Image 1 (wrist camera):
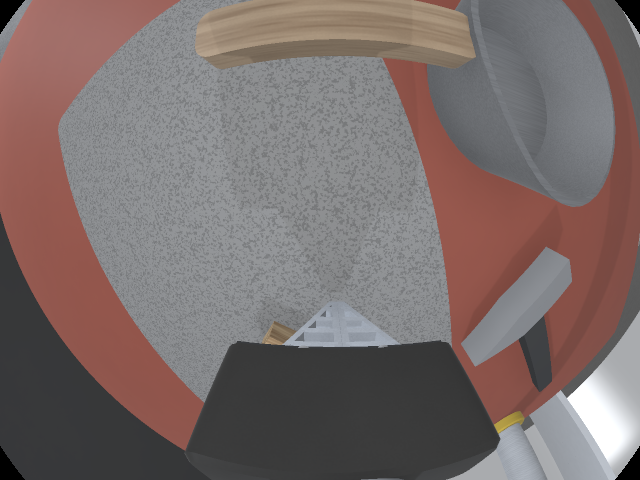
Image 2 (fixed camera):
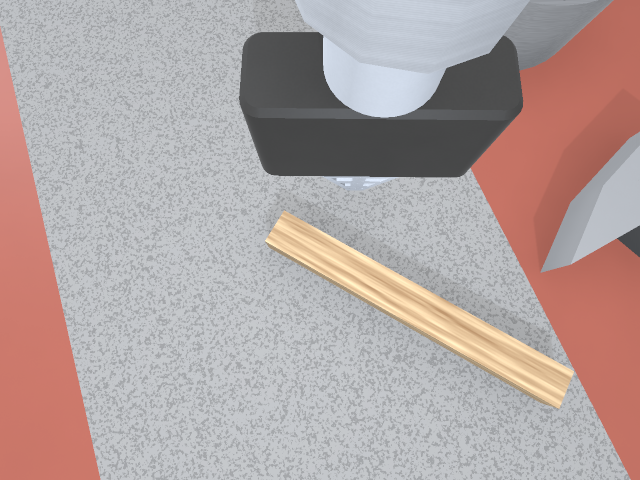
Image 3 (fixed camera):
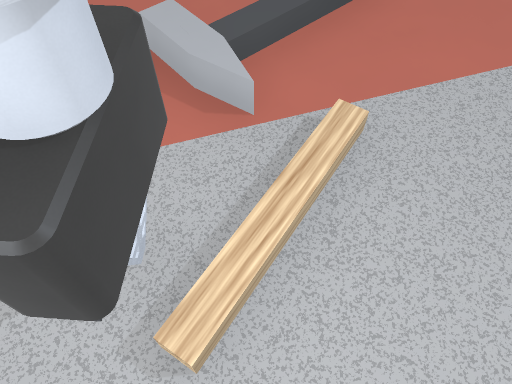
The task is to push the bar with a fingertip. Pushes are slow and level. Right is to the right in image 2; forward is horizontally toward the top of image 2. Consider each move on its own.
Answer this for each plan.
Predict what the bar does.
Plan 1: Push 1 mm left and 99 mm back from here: It slides, and turns counterclockwise by about 35° (seen from above).
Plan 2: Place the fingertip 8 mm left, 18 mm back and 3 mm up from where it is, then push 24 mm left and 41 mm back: It slides, and turns counterclockwise by about 20° (seen from above).
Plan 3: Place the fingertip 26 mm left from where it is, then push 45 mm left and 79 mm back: It slides, and turns counterclockwise by about 30° (seen from above).
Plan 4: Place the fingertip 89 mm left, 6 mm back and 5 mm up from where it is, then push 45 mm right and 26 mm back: It slides along with almost no turn.
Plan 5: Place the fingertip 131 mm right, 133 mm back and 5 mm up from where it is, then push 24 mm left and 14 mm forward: It slides along with almost no turn.
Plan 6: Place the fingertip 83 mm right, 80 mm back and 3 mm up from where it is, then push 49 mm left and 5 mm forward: It slides, and turns clockwise by about 10° (seen from above).
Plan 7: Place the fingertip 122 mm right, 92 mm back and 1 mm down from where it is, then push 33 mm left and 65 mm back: It slides, and turns clockwise by about 25° (seen from above).
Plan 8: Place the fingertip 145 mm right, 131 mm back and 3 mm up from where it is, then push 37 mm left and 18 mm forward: It slides along with almost no turn.
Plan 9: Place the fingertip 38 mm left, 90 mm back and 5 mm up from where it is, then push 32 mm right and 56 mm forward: It slides, and turns clockwise by about 20° (seen from above).
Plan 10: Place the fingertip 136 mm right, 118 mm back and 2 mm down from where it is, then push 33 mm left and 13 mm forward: It slides along with almost no turn.
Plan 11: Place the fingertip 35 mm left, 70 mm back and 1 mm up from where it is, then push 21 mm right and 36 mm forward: It slides, and turns clockwise by about 15° (seen from above).
